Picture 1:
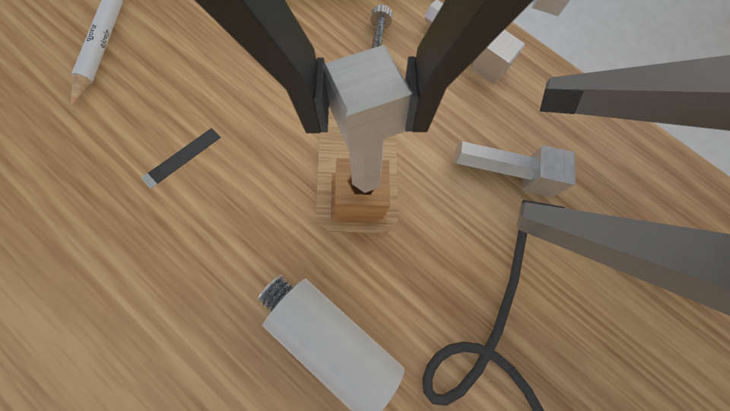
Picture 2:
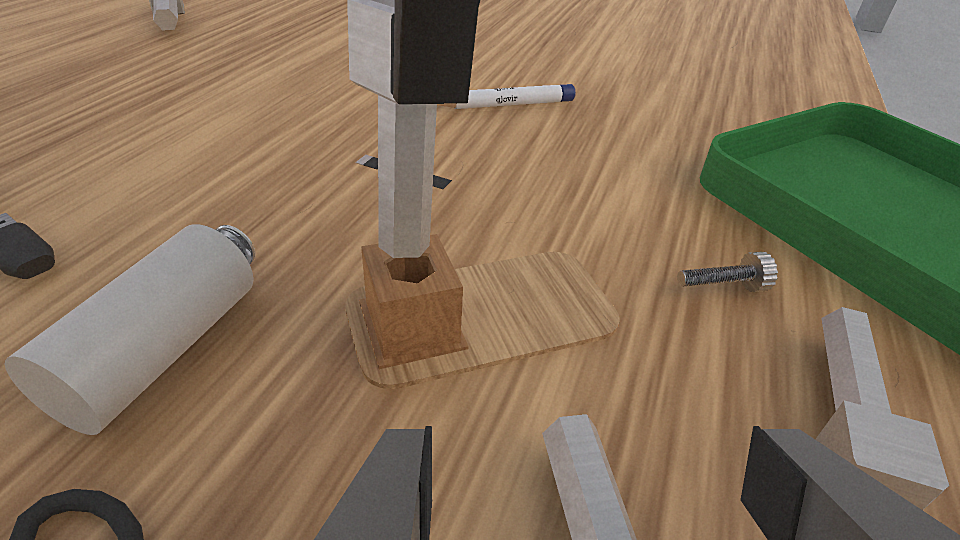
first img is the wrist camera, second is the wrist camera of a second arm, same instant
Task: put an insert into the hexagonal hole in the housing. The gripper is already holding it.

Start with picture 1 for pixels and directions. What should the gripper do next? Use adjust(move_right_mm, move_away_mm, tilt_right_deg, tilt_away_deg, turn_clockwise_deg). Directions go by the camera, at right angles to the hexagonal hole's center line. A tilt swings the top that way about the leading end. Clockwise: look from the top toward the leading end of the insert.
adjust(-1.4, 1.6, 7, -3, 22)
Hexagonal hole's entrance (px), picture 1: [363, 181]
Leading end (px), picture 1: [366, 178]
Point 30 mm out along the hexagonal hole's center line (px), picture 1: [370, 153]
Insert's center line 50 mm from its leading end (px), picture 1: [366, 107]
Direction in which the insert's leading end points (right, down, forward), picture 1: [0.01, 0.38, 0.92]
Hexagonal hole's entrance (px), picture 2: [410, 265]
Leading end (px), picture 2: [404, 246]
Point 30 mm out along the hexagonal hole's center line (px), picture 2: [408, 177]
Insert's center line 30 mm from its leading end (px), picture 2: [406, 144]
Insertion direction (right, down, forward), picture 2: [-0.06, 0.77, 0.64]
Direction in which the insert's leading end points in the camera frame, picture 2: [-0.09, 0.84, 0.53]
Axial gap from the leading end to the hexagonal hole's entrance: 0.008 m
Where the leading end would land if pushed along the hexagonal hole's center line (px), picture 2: [404, 269]
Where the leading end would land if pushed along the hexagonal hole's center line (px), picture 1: [365, 185]
